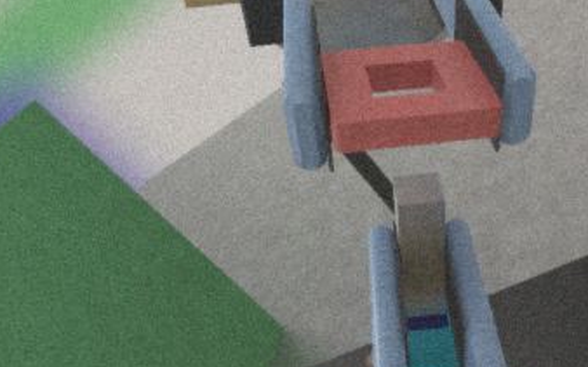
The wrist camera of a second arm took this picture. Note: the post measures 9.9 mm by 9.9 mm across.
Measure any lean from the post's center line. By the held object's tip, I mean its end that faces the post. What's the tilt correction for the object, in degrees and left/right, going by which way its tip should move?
2° right
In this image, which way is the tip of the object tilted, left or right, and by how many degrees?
Left, 2 degrees
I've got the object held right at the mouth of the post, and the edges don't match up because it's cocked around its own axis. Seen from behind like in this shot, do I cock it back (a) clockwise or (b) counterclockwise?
a
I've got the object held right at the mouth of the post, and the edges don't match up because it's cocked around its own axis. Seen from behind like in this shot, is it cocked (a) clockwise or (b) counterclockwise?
b
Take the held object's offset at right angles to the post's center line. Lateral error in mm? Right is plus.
-2 mm
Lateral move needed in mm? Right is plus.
2 mm
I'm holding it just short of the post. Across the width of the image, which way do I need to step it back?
To the right.
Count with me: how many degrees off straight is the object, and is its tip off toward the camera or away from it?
3 degrees, toward the camera.
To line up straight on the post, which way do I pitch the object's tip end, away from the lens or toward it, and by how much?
Away from the lens, 3°
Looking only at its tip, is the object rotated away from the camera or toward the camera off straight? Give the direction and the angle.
Toward the camera, 3°
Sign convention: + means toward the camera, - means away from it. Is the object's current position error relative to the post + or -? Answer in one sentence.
The error is +.
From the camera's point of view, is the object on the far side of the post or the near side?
The near side
